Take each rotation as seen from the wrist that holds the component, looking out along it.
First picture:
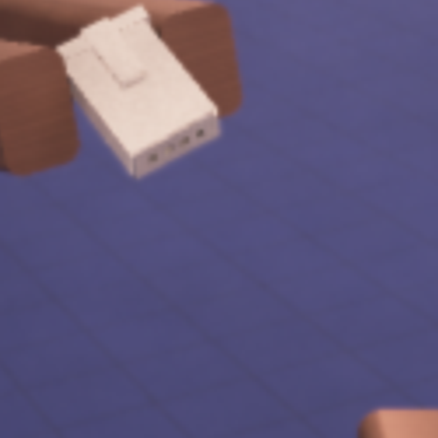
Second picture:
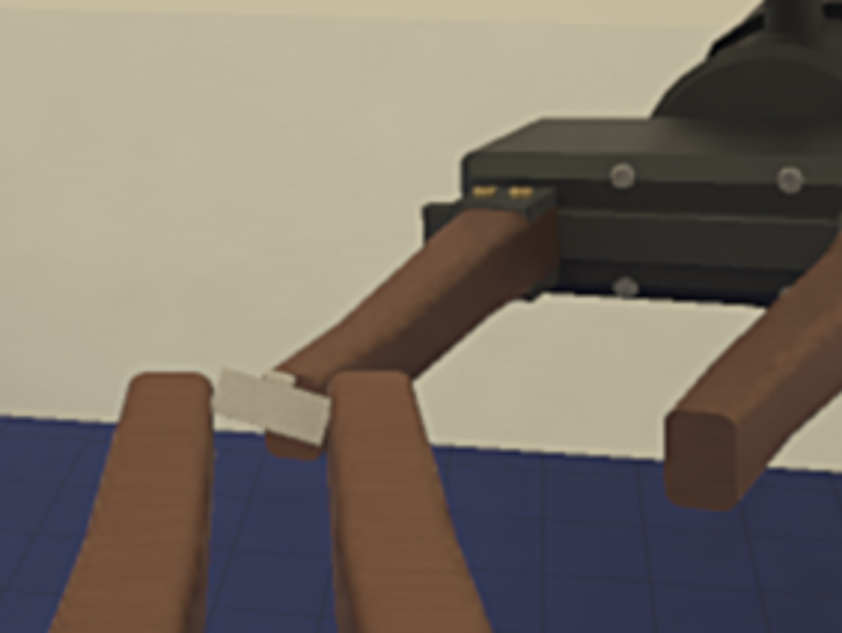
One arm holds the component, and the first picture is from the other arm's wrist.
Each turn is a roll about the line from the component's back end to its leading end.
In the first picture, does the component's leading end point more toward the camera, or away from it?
toward
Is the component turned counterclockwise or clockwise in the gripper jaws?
clockwise
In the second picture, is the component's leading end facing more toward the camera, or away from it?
away
